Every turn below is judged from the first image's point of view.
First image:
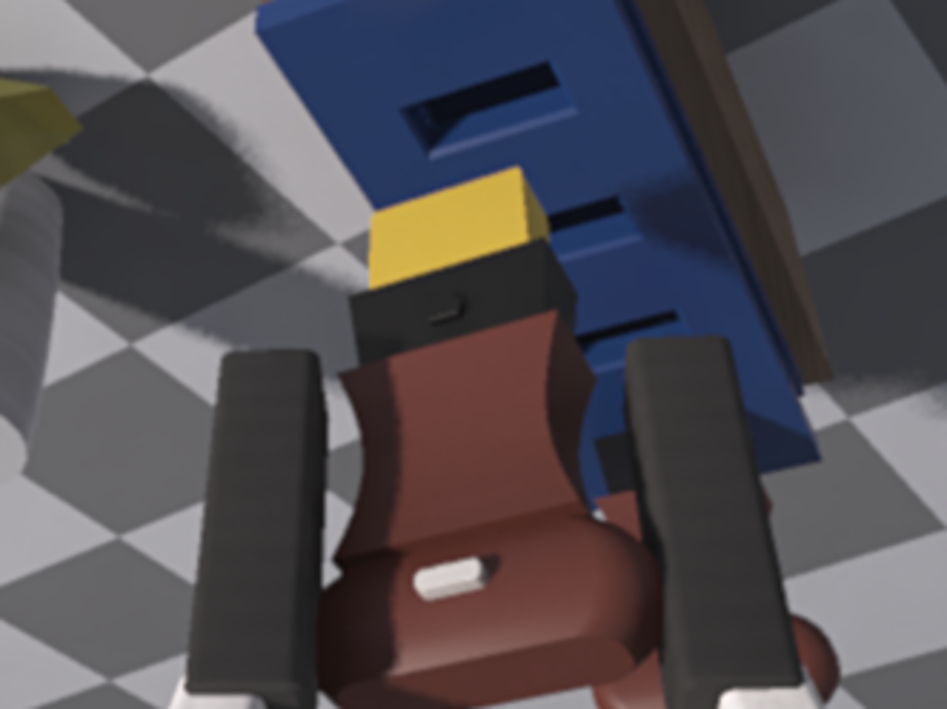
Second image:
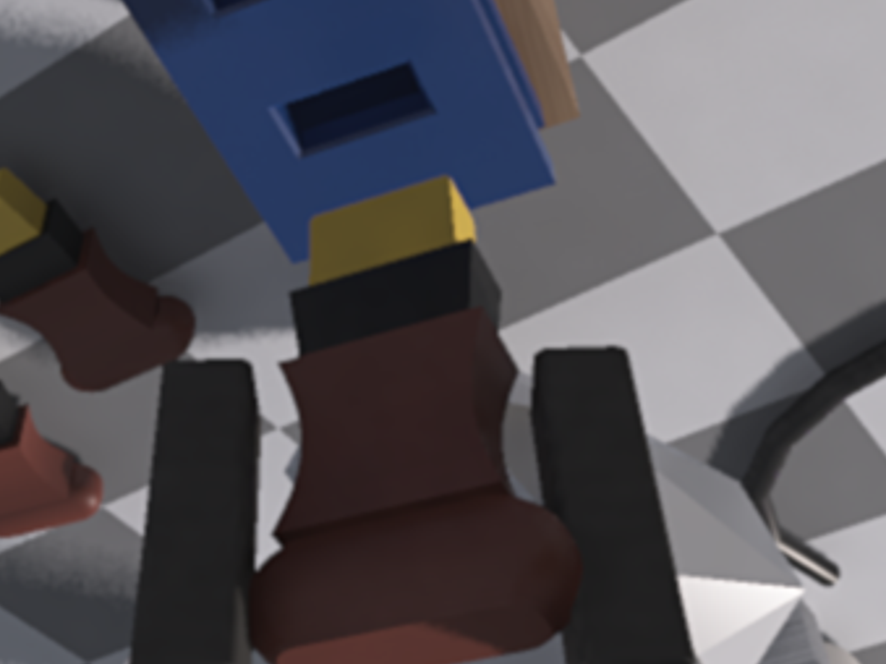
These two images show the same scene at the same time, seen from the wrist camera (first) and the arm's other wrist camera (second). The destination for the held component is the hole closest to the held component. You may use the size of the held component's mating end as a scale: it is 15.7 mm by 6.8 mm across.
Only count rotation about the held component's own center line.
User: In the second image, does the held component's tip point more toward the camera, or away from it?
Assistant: away
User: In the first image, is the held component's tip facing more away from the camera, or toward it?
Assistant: away
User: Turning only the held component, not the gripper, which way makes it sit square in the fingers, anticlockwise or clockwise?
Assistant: clockwise
